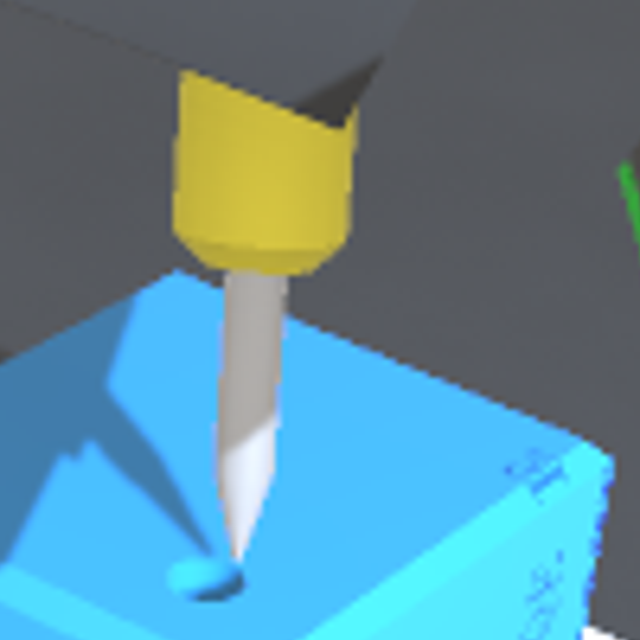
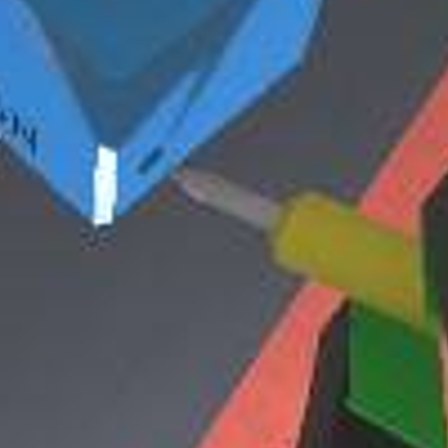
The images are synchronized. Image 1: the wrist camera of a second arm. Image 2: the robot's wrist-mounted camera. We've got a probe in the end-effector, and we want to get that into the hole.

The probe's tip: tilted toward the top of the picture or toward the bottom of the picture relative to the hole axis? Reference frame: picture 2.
down

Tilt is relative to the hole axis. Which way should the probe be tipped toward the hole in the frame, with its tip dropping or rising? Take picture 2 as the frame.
rising

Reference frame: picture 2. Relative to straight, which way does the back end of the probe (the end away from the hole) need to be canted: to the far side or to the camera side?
Far side
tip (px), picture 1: (237, 559)
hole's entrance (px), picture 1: (205, 579)
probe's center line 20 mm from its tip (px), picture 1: (256, 272)
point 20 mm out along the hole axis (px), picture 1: (230, 323)
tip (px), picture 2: (165, 168)
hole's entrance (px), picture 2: (151, 159)
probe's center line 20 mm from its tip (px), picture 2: (280, 220)
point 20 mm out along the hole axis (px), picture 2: (247, 245)
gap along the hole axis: 1.9 mm
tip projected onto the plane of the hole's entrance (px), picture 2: (156, 160)
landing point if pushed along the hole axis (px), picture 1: (234, 582)
